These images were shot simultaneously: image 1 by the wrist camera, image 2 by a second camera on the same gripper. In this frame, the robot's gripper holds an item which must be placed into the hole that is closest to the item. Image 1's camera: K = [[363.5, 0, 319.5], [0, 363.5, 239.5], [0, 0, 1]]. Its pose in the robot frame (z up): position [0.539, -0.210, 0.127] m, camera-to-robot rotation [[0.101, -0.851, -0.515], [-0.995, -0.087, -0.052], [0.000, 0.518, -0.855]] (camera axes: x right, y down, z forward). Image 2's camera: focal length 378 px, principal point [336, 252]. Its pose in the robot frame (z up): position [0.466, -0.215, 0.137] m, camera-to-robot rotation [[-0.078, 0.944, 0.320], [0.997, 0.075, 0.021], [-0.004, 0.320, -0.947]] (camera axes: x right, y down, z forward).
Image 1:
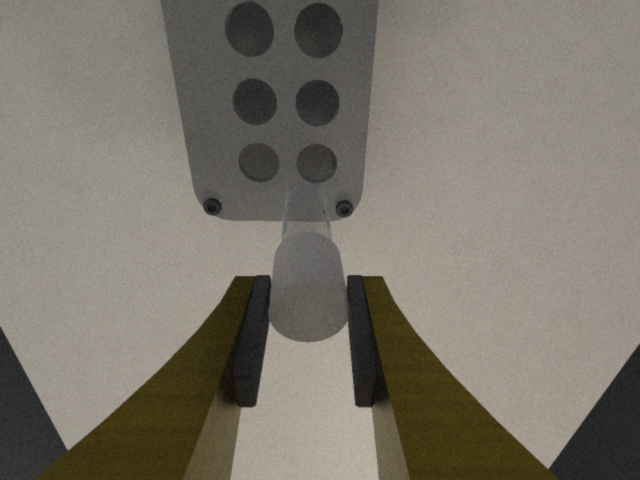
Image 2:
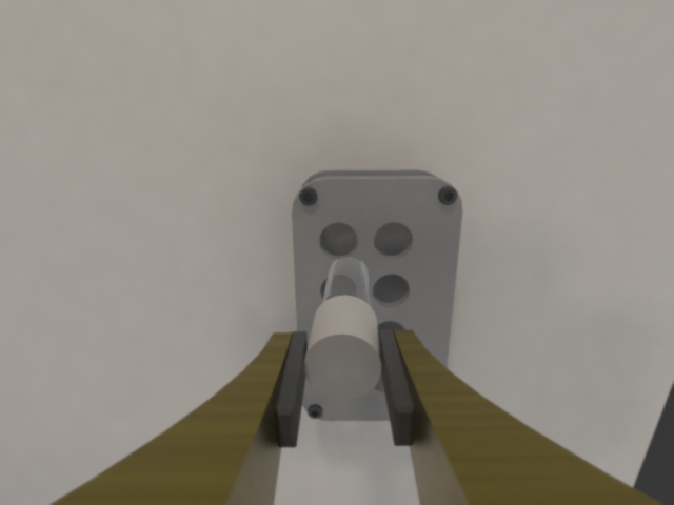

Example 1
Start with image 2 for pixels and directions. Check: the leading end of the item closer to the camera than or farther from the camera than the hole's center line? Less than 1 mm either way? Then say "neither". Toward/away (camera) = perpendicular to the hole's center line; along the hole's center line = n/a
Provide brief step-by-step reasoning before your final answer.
Image 2: tip at [348, 273], hole at [338, 241]
Image 1: tip at [305, 199], hole at [316, 164]
Let g be the gap along the axis, d the offset away from image 2's camera, and s the offset to the right in image 2
s ≈ 2.5 mm
In image 2 it looks 8.1 mm out along the axis: 0.29 g + 0.96 d - 0.03 s = 8.1
In image 1 it looks 8.4 mm out along the axis: 0.33 g - 0.94 d + 0.04 s = 8.4
Solving: g = 26.6 mm, d = 0.5 mm
=> neither

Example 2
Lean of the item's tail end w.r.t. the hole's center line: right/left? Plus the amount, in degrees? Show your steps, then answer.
Tip at [348, 273]
30 mm back along its center line: [344, 335]
If it were straight, that would be at [352, 335]
The difference has a component of 7.9 px left
At about 5.59 px/mm, that's 7.9 / 5.59 = 1.4 mm
Its tail end leans asin(1.4 / 30) = 3° that way, so its tip points right
=> Left, 3°

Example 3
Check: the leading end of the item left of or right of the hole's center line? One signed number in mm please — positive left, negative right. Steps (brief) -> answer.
Tip at [348, 273], hole at [338, 241]
Gap along the axis ≈ 26.4 mm
Pushed straight in, it lands at [346, 242]
Its miss has a component of 7.8 px right
Scale that way ≈ 3.12 px/mm
Offset = 7.8 / 3.12 = 2.5 mm
=> -2.5

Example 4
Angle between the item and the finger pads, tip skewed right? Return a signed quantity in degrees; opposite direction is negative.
3
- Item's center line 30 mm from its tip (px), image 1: [307, 274]
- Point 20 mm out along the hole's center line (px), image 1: [316, 190]
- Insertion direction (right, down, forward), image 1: [0.00, -0.52, 0.86]
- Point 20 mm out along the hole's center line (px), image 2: [338, 263]
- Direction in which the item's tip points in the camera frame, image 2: [0.05, -0.32, 0.95]
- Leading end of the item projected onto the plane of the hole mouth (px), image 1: [308, 162]

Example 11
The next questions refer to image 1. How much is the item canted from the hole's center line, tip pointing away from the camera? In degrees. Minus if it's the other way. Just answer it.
0

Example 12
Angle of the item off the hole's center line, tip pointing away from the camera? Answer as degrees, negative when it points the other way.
0
